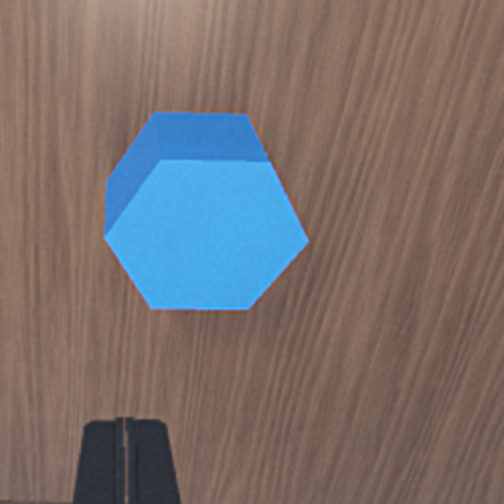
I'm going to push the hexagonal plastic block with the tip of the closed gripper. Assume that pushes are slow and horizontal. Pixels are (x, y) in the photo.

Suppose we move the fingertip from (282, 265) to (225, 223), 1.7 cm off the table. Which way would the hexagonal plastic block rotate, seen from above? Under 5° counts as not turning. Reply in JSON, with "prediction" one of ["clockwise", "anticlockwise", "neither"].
{"prediction": "neither"}
